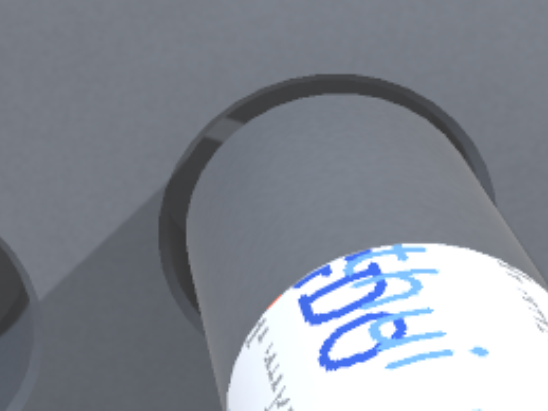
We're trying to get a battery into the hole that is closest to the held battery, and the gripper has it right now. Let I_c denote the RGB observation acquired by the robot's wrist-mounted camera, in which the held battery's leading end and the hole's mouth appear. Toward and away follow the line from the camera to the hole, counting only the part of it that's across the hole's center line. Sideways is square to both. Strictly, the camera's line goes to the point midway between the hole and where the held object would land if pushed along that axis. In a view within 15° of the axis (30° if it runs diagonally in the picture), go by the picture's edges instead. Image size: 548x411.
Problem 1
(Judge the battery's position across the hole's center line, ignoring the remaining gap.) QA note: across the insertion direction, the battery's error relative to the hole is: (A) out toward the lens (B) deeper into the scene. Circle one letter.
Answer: A
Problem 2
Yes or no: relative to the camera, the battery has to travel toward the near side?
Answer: No
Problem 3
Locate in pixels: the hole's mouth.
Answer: (326, 231)
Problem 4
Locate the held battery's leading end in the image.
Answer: (331, 227)
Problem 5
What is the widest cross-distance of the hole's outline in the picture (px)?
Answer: 319 px
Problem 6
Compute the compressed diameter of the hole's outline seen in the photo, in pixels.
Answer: 284 px
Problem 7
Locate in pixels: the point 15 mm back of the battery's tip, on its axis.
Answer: (369, 316)
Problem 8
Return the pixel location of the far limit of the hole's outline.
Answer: (381, 360)
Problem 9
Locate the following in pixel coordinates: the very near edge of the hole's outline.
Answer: (269, 96)
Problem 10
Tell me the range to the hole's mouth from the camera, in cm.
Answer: 14.6 cm
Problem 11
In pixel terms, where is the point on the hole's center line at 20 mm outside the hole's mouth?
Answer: (377, 351)
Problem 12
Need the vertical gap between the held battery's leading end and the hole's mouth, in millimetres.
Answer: 1.7 mm
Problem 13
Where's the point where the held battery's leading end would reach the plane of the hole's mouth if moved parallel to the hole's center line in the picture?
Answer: (327, 219)
